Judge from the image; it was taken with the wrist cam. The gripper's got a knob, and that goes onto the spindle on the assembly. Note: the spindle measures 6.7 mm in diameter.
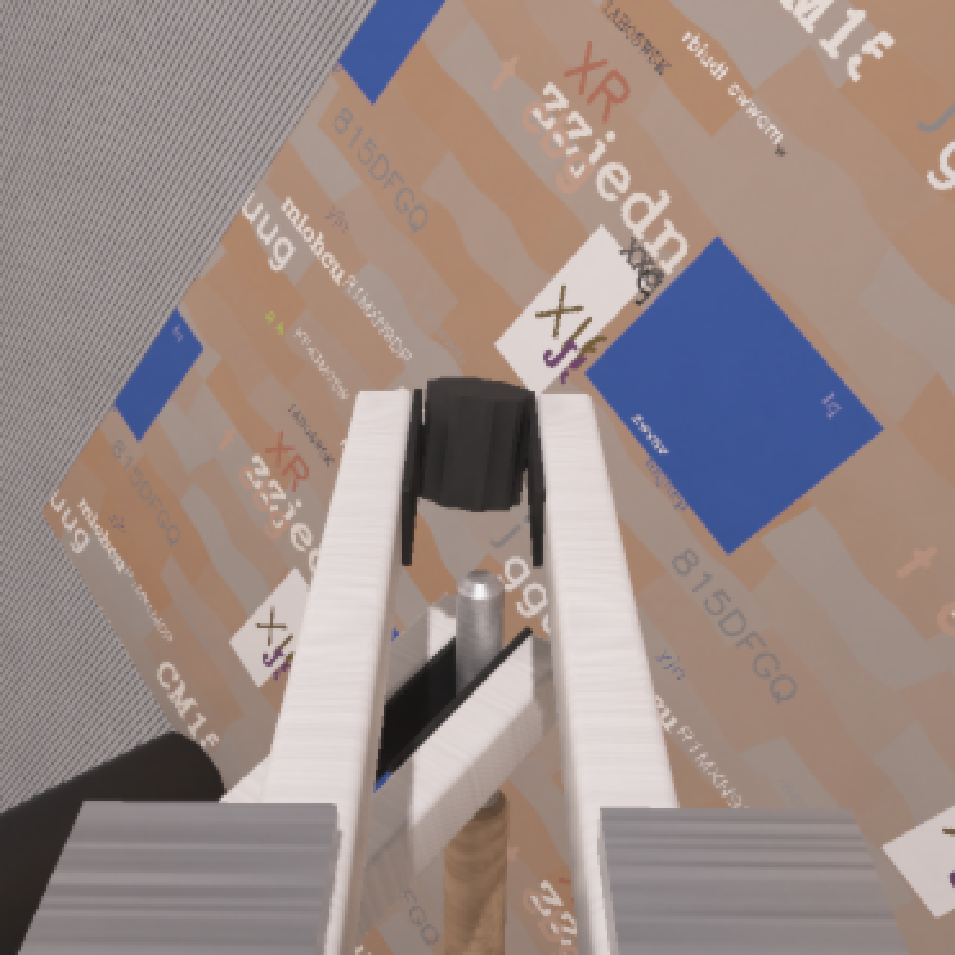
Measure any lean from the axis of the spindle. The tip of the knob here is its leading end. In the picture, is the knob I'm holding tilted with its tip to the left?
Yes
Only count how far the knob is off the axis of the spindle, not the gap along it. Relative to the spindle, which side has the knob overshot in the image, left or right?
Left
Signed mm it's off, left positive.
1.9 mm
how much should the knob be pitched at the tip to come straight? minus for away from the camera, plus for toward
-10°
